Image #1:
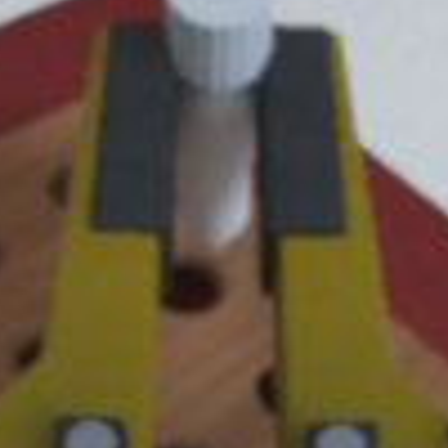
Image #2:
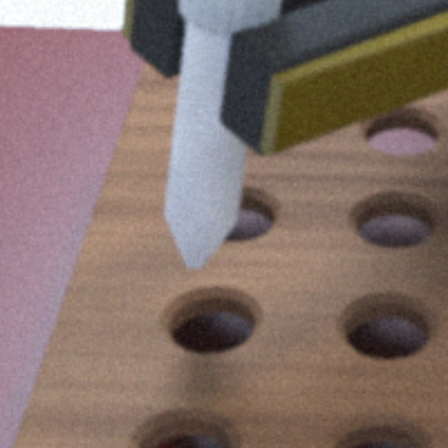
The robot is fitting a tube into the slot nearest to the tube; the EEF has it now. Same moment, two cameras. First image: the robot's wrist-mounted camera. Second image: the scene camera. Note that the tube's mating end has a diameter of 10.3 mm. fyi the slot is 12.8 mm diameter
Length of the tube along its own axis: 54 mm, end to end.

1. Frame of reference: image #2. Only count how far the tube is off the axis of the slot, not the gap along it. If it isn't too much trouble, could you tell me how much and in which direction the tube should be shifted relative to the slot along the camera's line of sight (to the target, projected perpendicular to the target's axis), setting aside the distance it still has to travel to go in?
2.4 mm toward the camera

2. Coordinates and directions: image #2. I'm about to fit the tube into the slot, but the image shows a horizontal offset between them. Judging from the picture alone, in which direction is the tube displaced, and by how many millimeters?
Left, 2.0 mm.

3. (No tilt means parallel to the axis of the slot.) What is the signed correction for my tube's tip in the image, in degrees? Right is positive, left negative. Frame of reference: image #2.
9°

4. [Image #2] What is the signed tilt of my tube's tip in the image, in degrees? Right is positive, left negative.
-9°

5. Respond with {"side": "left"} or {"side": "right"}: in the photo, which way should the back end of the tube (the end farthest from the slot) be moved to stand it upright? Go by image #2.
{"side": "left"}

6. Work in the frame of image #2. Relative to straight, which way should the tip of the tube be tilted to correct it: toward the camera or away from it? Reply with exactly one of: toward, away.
toward

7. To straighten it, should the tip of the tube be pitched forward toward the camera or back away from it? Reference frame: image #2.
The tip should be pitched forward toward the camera.
